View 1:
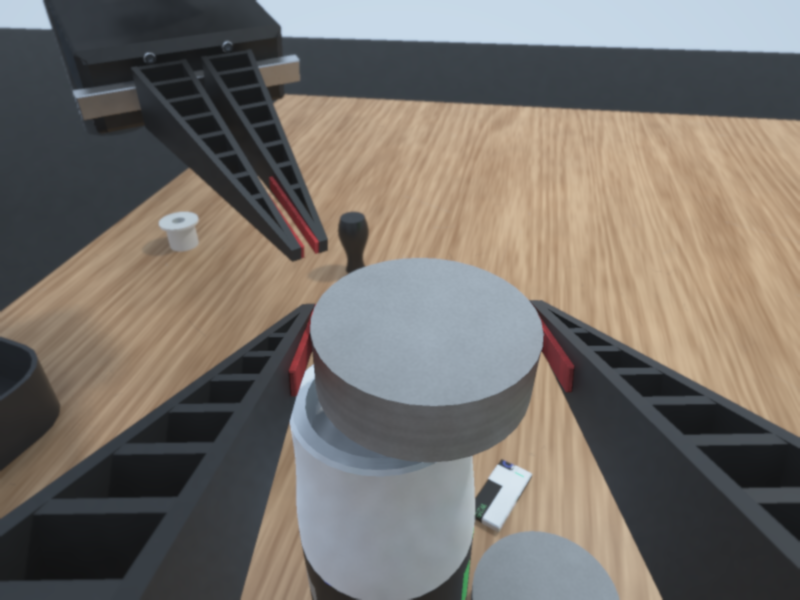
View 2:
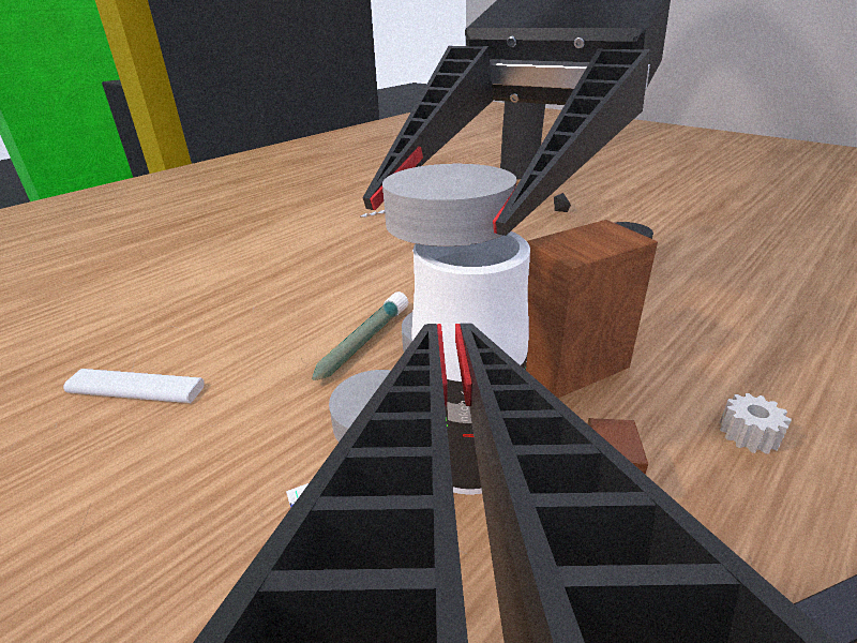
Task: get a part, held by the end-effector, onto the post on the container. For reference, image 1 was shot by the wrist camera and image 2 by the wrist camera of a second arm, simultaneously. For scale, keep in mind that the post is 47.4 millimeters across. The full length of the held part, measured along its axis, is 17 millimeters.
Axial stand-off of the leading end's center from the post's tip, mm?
7.9 mm
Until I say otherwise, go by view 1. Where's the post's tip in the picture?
[382, 397]
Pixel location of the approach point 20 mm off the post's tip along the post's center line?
[379, 335]
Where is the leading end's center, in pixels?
[422, 375]
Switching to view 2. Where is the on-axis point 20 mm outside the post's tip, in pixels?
[472, 197]
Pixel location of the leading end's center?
[449, 222]
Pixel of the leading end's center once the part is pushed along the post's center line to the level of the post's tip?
[450, 240]
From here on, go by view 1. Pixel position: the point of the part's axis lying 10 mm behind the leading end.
[424, 344]
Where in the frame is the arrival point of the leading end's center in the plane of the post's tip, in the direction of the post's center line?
[422, 398]
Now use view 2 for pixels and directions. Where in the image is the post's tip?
[471, 245]
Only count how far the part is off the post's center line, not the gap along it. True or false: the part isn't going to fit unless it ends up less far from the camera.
True
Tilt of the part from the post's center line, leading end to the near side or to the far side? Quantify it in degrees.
2 deg to the near side
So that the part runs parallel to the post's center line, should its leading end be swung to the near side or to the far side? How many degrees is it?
2 deg to the far side
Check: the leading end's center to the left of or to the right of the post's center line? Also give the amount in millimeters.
8.7 mm left
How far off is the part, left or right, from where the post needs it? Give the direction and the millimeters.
8.7 mm left
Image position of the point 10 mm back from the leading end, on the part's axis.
[449, 198]
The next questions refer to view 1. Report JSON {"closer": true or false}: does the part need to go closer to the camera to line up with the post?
{"closer": false}
